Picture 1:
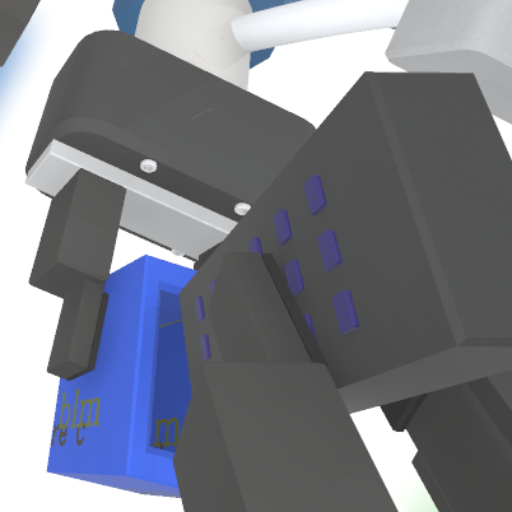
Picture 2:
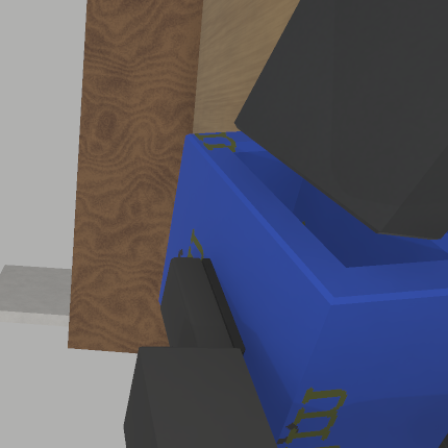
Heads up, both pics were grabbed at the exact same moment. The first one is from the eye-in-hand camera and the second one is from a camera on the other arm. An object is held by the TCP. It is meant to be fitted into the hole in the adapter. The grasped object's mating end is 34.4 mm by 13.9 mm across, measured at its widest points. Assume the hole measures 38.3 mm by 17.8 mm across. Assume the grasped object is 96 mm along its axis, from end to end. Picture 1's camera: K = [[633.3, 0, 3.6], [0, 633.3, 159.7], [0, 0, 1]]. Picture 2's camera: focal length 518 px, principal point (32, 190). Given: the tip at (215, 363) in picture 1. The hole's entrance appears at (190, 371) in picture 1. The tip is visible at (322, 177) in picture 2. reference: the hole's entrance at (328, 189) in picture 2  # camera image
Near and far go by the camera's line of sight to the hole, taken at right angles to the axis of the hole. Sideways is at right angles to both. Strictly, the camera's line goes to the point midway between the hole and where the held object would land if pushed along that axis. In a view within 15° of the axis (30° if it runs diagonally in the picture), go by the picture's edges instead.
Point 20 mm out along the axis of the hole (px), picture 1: (241, 360)
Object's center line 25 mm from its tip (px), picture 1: (250, 339)
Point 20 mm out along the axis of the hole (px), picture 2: (365, 82)
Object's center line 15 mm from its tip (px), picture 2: (375, 96)
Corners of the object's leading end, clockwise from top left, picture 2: (237, 128), (284, 138), (430, 239), (376, 233)
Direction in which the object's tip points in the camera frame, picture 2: [-0.30, 0.83, 0.47]
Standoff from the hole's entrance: 0.0042 m
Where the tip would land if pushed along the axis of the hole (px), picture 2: (315, 198)
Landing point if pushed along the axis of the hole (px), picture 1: (205, 365)

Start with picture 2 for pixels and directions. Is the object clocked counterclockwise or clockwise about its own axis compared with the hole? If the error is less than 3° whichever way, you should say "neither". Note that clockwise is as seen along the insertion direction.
Counterclockwise

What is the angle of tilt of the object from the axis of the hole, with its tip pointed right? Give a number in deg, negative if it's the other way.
-13.8

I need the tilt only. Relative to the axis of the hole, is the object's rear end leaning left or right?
Right

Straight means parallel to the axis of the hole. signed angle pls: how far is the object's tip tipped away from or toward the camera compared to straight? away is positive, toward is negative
-11.3°

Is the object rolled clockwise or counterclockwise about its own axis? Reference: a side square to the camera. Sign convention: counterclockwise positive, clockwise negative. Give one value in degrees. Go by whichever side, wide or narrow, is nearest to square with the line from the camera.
-35.7

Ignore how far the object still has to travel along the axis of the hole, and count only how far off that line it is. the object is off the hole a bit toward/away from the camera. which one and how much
toward, 4.6 mm

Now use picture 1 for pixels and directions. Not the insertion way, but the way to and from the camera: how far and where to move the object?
4.8 mm closer to the camera
